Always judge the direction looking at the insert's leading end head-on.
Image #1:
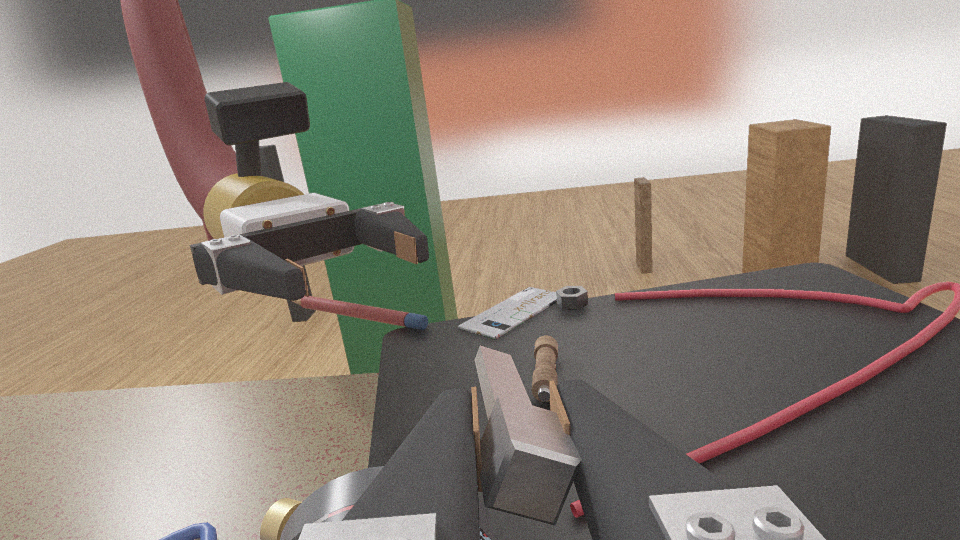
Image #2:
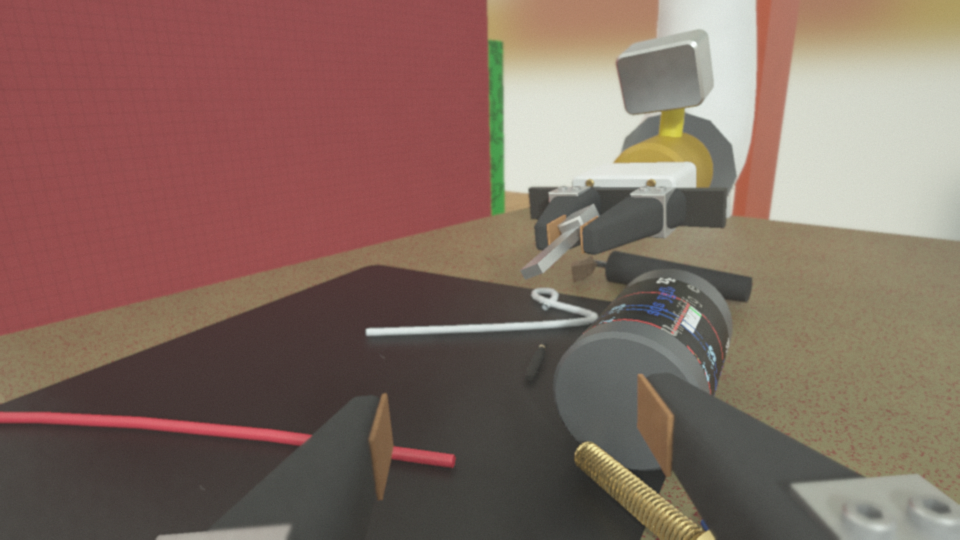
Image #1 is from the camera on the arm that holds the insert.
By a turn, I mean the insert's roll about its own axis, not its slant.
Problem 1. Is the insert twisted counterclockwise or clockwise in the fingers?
Counterclockwise
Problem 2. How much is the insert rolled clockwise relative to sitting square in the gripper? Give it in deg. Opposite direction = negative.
-23
